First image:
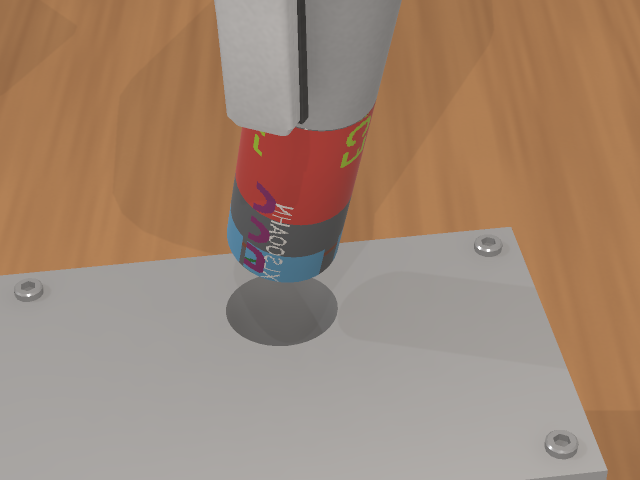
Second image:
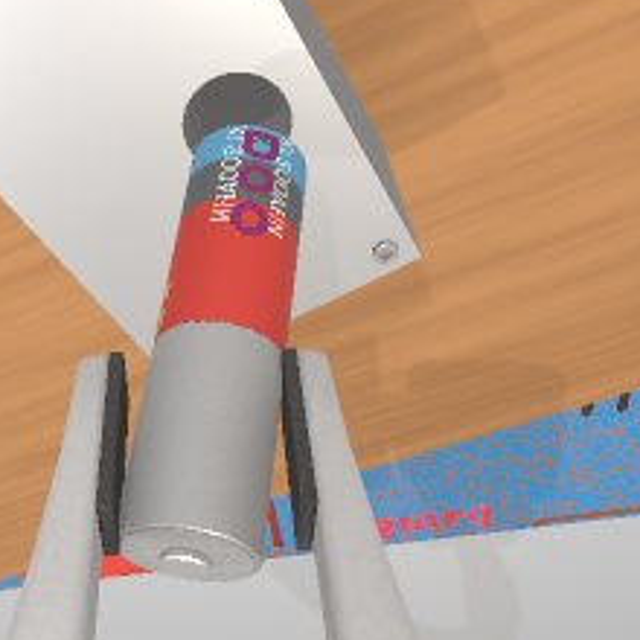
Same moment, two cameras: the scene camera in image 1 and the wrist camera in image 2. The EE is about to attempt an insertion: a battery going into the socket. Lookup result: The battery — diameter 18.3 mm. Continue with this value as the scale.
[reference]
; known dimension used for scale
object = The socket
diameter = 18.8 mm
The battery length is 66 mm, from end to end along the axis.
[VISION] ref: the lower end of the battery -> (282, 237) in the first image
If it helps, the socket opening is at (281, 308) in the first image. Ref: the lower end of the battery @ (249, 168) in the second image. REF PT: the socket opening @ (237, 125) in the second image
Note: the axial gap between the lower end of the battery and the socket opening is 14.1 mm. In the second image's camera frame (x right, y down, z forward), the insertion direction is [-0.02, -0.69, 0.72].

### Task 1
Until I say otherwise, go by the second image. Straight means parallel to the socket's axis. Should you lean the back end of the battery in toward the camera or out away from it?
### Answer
toward

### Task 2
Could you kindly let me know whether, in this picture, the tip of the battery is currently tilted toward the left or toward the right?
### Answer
The tip is tilted toward the right.

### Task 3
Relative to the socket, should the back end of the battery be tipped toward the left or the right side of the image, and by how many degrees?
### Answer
Toward the right side, 11 degrees

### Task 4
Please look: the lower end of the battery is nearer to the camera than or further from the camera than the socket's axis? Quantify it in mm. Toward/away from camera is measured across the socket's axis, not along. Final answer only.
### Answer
further, 0.2 mm

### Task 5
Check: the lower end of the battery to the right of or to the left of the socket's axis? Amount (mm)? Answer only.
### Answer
right, 1.3 mm

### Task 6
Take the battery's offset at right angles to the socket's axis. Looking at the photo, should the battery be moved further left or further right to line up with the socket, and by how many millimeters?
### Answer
Further left, 1.3 mm

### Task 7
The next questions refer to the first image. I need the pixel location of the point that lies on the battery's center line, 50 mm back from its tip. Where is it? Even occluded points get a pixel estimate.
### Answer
(327, 14)

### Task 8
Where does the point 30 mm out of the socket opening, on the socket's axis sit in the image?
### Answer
(275, 161)

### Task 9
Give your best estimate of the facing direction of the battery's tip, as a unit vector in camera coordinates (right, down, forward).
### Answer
[-0.14, 0.60, 0.79]

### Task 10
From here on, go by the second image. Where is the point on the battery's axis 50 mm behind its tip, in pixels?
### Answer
(204, 446)

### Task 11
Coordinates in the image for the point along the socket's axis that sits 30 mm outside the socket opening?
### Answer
(247, 224)

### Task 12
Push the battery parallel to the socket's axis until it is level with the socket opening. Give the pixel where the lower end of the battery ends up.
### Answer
(244, 125)

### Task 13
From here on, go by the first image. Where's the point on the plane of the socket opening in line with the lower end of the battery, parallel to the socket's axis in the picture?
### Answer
(285, 303)

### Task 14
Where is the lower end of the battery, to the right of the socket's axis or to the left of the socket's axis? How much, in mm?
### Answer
right, 0.7 mm

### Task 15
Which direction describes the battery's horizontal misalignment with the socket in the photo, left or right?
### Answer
Right

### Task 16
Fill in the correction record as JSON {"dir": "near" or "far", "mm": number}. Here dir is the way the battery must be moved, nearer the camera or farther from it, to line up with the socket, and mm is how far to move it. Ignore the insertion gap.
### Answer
{"dir": "near", "mm": 1.1}

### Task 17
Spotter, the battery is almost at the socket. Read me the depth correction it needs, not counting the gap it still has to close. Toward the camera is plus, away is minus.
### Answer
+1.1 mm
